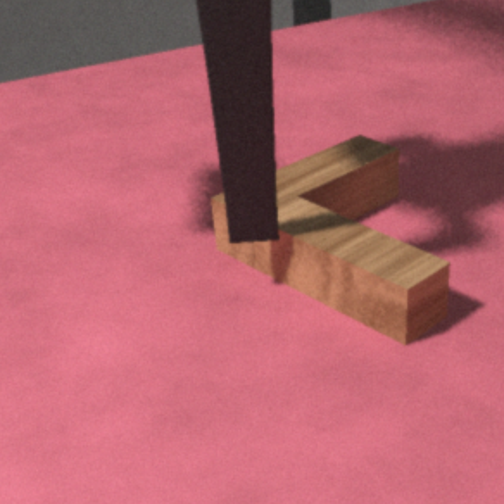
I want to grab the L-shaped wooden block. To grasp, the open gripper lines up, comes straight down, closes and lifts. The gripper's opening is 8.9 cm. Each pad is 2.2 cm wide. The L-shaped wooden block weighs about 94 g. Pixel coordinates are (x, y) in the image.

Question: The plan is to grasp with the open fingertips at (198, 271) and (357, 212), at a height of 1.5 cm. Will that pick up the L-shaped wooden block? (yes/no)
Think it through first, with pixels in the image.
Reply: Way in: clear.
The fingers overlap it by 1.3 cm from their tips.
Width at the pads: 3.1 cm
Once gripped, the pads press on it head-on.
Weight: about 94 g
Center of mass: (327, 226), 2.3 cm horizontally from the middle of where it's gripped
The pads can hold that.
Answer: yes
